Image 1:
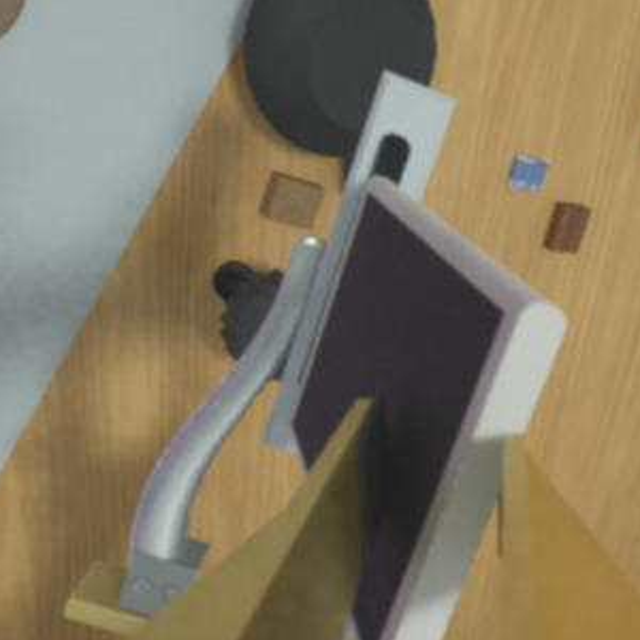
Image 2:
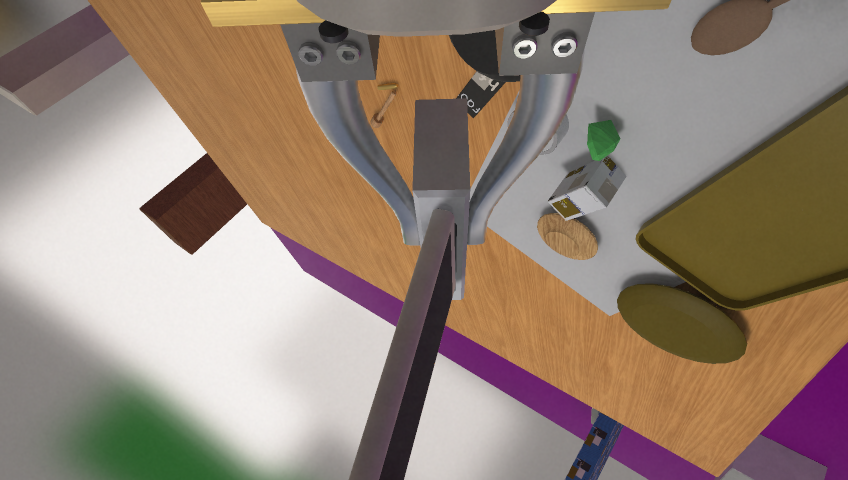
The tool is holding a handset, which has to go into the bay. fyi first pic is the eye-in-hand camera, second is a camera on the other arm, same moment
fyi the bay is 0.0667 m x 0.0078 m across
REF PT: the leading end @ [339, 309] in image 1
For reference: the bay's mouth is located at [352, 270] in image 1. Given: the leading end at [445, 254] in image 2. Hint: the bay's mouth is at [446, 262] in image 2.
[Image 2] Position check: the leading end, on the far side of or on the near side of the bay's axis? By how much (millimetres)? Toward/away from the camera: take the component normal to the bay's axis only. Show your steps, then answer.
Leading end at [445, 254], bay at [446, 262]
Gap along the axis ≈ 1.1 mm
Pushed straight in, it lands at [445, 251]
Its miss has a component of 10.8 px to the near side
Scale that way ≈ 1.09 px/mm
Offset = 10.8 / 1.09 = 9.9 mm
=> 9.9 mm to the near side
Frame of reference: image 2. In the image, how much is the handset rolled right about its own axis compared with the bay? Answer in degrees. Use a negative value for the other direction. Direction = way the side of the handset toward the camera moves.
-1
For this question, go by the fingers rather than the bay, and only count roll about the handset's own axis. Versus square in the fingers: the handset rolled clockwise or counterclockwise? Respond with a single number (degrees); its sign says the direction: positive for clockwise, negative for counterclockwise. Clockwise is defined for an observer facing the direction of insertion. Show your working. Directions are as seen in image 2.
Across its leading end, its midline runs from [436, 252] to [455, 256]
Square in the fingers, that would run from [437, 254] to [454, 254]
So it's rolled about 22° clockwise
=> 22
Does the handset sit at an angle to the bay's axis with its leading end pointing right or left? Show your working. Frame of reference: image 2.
Leading end at [445, 254]
50 mm back along its center line: [407, 388]
If it were straight, that would be at [446, 393]
The difference has a component of 39.1 px left
At about 3.05 px/mm, that's 39.1 / 3.05 = 12.8 mm
Its back end leans asin(12.8 / 50) = 15° that way, so its leading end points right
=> Right
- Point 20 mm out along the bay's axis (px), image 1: [345, 284]
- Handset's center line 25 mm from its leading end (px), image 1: [358, 341]
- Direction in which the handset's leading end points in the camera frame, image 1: [-0.32, -0.38, 0.87]
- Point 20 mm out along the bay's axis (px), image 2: [446, 311]
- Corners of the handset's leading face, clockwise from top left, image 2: [432, 207], [454, 212], [455, 288], [439, 284]
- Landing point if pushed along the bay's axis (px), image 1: [340, 308]
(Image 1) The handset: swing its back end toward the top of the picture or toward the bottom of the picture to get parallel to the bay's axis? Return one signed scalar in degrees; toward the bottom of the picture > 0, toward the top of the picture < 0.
-5
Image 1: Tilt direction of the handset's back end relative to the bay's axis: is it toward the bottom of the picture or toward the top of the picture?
Down
